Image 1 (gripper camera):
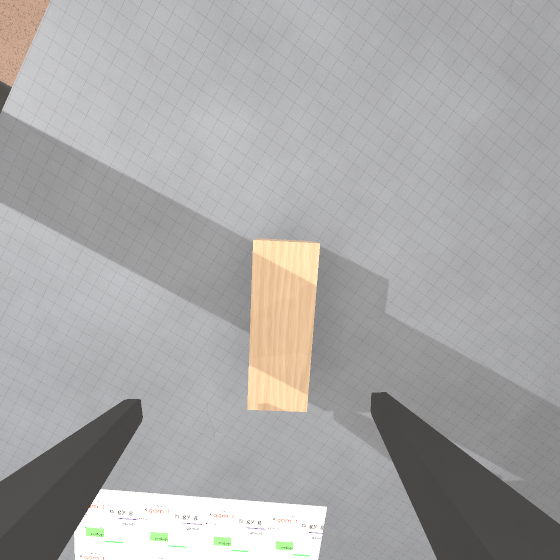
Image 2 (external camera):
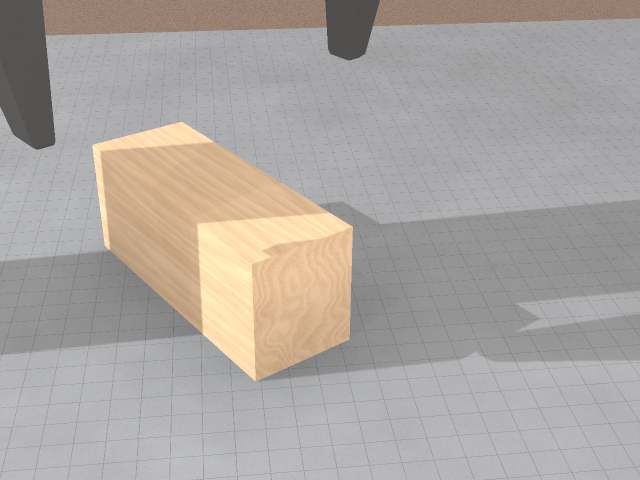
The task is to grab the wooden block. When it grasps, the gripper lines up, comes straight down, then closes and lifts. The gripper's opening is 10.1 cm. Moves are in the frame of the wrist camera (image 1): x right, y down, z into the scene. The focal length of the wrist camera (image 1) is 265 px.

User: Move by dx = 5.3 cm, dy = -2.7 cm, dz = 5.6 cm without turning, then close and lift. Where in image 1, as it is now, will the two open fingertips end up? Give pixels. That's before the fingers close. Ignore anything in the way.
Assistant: (268, 324) and (422, 320)

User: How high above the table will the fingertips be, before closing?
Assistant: 2.1 cm

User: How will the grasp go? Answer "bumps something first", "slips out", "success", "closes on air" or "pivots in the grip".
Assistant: bumps something first

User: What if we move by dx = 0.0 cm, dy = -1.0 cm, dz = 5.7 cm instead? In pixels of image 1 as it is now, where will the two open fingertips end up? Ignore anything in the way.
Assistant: (187, 350) and (341, 346)
